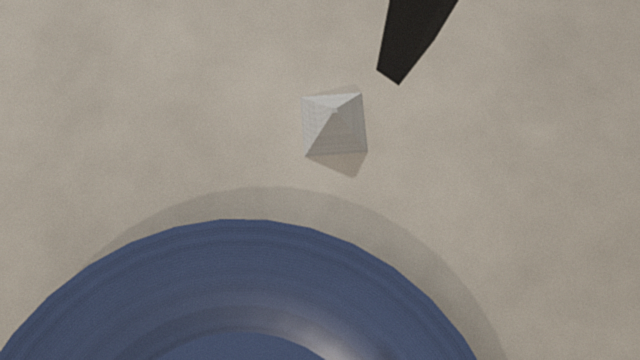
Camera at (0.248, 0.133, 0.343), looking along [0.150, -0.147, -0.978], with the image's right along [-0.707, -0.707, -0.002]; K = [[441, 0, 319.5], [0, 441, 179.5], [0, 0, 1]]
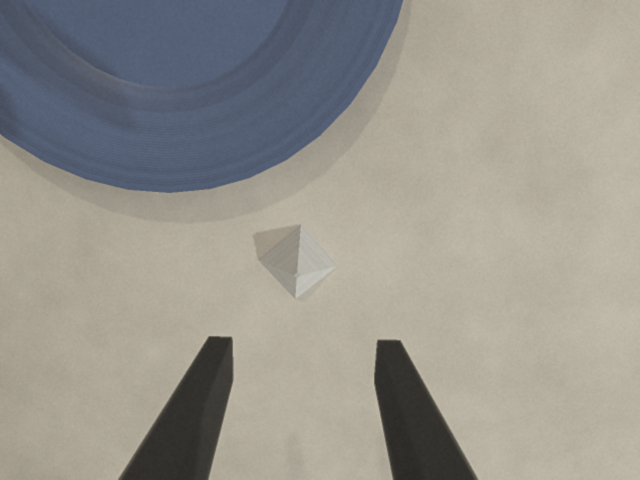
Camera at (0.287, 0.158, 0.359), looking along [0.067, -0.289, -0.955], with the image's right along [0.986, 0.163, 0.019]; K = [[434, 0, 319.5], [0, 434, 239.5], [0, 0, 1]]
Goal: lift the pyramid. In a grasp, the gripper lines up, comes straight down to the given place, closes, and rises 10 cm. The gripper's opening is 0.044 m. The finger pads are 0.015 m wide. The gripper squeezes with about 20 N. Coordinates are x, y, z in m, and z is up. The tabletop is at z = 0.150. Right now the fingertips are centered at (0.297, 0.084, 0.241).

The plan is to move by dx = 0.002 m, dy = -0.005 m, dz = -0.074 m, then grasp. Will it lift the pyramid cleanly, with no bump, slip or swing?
No

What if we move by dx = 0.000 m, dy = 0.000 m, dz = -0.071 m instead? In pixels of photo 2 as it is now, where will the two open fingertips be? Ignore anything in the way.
(259, 272) and (353, 275)

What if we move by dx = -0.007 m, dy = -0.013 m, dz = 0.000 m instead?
(208, 391) and (346, 393)

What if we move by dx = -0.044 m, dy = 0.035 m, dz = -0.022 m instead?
(120, 208) and (255, 212)

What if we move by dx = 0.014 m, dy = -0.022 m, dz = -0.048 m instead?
(278, 344) and (380, 346)

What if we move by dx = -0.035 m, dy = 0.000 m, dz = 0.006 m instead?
(108, 351) and (260, 354)
